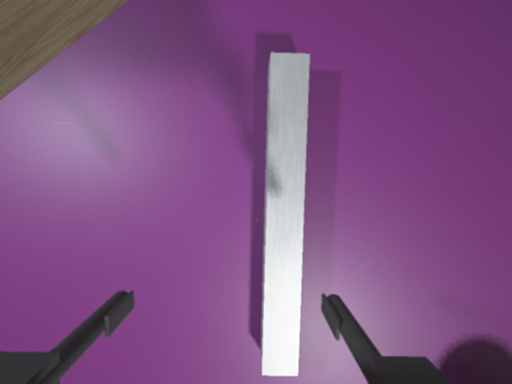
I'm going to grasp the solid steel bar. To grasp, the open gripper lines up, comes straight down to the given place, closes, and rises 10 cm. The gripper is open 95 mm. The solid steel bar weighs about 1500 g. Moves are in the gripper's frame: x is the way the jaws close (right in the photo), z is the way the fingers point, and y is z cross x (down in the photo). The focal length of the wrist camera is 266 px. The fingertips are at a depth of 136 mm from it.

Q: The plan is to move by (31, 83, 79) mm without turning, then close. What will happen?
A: It swings in the fingers, since they grip too far from its center of mass.
